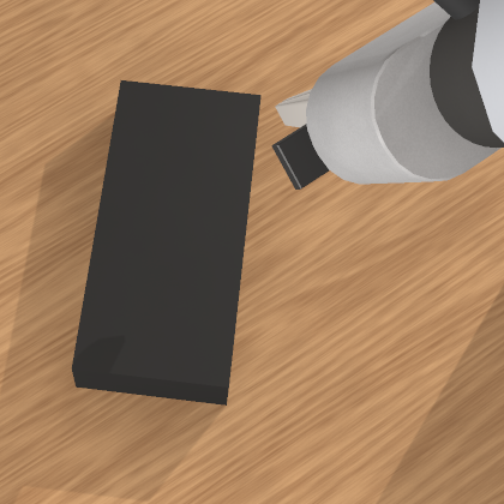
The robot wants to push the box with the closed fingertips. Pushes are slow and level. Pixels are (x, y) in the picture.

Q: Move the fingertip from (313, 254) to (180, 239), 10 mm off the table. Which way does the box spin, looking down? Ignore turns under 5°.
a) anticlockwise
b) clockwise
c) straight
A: c
